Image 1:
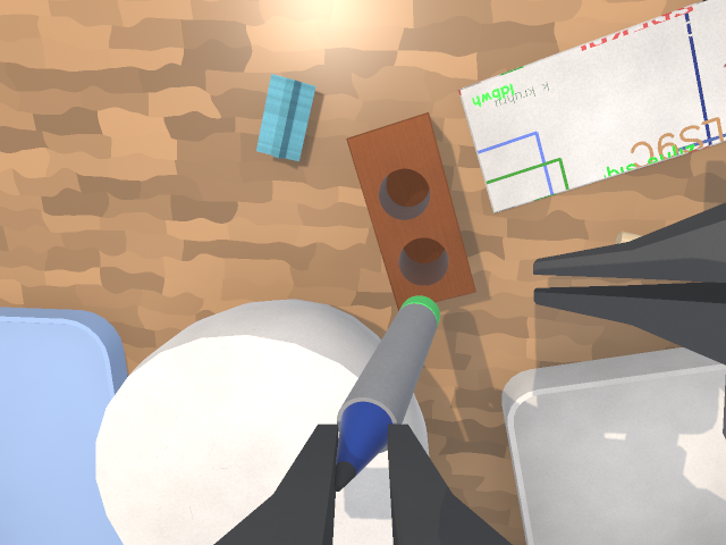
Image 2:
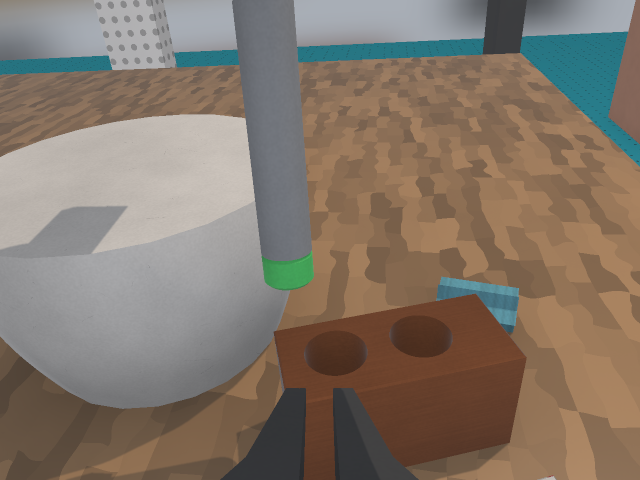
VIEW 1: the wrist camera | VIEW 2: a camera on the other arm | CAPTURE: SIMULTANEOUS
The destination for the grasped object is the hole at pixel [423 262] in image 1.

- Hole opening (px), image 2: (335, 351)
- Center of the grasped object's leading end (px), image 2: (289, 280)
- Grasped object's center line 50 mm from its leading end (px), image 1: (385, 386)

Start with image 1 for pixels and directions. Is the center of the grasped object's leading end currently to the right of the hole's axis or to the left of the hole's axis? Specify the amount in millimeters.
Left, 0.3 mm
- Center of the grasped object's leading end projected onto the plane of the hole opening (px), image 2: (297, 350)

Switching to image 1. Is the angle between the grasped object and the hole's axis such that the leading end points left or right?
Right

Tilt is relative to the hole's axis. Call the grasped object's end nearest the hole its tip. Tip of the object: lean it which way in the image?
Left
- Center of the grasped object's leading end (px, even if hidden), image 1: (420, 313)
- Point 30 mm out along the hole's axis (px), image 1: (422, 286)

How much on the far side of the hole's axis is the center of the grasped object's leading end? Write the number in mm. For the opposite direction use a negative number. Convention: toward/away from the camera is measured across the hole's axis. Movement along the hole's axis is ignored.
11.0

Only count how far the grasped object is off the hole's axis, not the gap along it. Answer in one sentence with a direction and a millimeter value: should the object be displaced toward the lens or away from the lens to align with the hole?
It should be displaced 11.0 mm toward the lens.
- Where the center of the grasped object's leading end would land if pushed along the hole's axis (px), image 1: (421, 290)
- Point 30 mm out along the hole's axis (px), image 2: (329, 265)
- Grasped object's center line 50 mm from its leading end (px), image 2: (270, 82)

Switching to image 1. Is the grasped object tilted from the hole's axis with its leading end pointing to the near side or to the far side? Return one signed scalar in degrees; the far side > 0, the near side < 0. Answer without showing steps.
-1

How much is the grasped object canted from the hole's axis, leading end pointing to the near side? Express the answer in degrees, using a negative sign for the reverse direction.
1
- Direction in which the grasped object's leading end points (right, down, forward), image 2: [0.06, 0.92, 0.38]

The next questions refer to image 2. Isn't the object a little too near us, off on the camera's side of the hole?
No

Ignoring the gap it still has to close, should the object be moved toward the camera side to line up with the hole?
Yes
